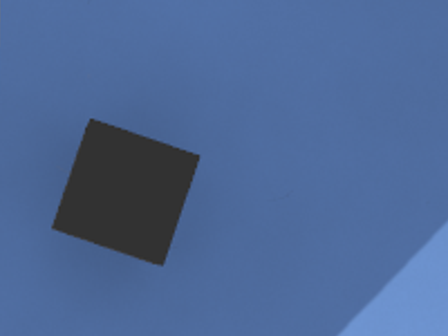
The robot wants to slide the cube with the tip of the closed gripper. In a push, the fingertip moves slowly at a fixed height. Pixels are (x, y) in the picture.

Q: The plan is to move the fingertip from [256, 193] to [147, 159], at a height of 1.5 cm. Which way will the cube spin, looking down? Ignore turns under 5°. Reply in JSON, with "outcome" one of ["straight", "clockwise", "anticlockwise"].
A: {"outcome": "anticlockwise"}
